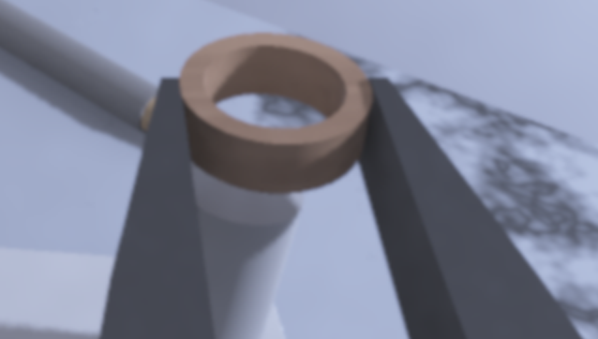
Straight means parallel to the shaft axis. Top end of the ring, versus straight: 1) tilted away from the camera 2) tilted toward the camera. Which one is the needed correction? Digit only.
1
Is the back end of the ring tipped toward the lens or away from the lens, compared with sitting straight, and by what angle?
Toward the lens, 8°
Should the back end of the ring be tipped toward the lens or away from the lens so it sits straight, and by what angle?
Away from the lens, 8°
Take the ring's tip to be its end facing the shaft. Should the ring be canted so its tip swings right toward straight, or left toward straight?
Left
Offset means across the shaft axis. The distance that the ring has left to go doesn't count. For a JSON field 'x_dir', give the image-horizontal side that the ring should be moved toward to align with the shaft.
left
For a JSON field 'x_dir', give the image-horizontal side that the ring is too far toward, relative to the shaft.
right
